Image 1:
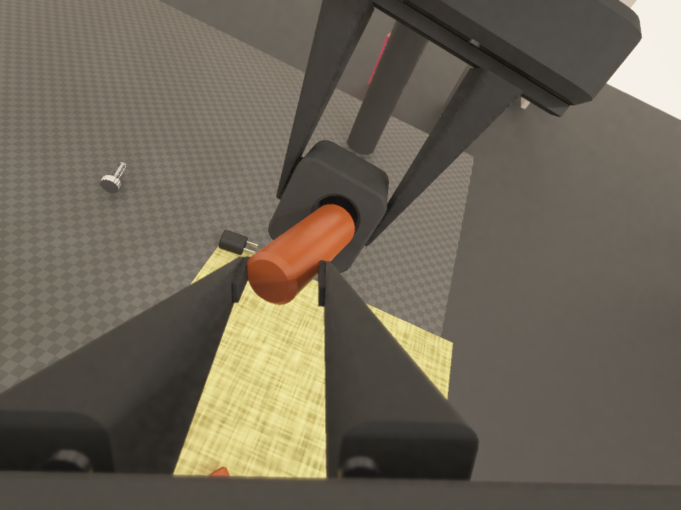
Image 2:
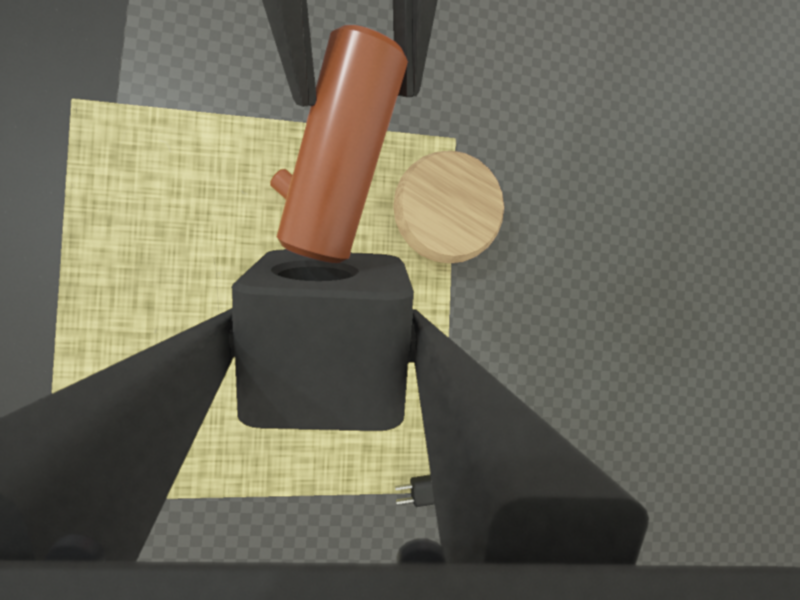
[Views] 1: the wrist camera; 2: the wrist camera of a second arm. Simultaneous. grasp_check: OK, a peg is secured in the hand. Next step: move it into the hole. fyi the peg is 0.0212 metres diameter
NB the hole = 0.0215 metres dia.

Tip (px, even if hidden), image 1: [335, 224]
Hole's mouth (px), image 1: [334, 218]
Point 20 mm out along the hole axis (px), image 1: [328, 236]
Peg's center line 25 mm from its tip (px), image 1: [311, 244]
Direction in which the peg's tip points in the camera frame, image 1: [0.41, -0.40, 0.82]
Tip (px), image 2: [311, 253]
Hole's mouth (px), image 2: [315, 269]
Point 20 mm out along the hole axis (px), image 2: [316, 198]
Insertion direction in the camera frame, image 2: [-0.06, 0.96, 0.29]
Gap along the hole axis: 4.5 mm
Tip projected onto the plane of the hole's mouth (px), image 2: [311, 269]
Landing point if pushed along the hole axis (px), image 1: [336, 220]
